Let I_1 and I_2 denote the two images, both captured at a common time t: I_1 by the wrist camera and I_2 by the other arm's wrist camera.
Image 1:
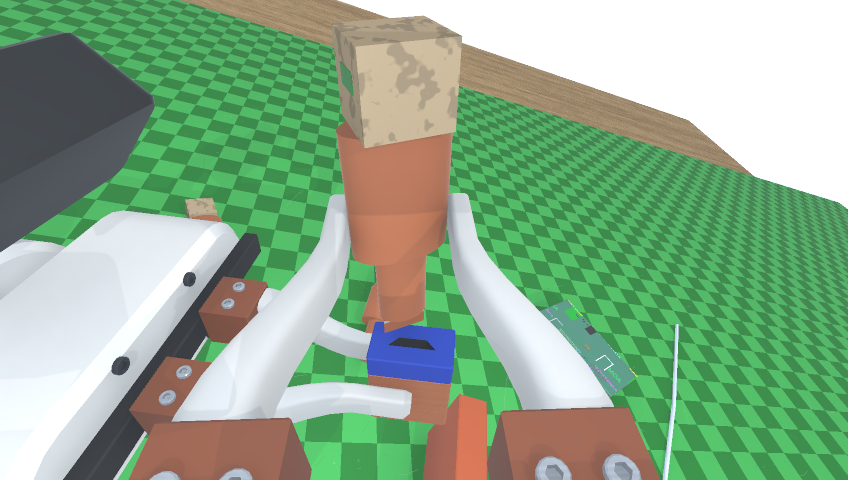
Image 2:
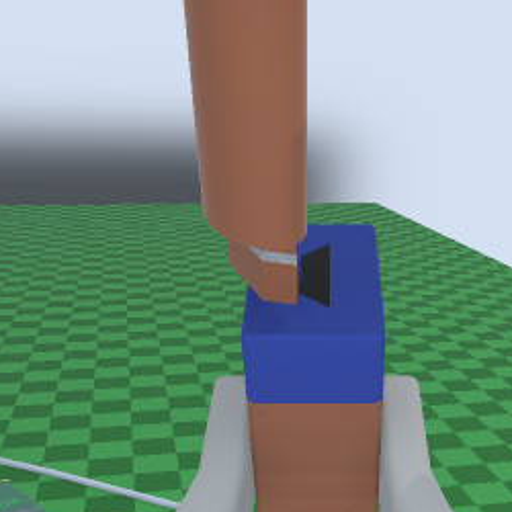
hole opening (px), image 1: x=412, y=343
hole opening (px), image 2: x=314, y=274
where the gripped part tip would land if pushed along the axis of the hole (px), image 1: x=403, y=326
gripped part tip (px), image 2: x=257, y=279
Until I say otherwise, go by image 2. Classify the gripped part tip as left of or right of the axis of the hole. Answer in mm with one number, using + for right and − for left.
-6
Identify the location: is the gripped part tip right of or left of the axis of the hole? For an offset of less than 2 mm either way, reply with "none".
left
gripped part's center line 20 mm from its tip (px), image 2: x=247, y=71
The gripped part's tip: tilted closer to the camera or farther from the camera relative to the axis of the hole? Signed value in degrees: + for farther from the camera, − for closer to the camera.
1
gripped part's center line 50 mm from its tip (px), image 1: x=398, y=180
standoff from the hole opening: 1 mm
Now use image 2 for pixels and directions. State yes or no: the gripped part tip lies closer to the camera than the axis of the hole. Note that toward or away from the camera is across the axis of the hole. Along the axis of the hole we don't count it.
yes
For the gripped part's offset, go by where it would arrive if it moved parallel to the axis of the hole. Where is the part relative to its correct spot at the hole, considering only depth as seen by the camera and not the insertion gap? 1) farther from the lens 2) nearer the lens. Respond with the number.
2
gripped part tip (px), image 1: x=403, y=323
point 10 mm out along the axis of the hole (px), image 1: x=413, y=320
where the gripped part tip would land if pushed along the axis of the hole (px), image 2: x=258, y=291
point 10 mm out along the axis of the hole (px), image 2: x=312, y=181
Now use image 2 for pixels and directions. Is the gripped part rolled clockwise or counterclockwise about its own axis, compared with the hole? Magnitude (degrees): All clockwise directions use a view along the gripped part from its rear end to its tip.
counterclockwise, 29°
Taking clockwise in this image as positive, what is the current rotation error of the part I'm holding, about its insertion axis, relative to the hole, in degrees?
-29°
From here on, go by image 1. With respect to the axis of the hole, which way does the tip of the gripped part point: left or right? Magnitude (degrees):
right, 1°
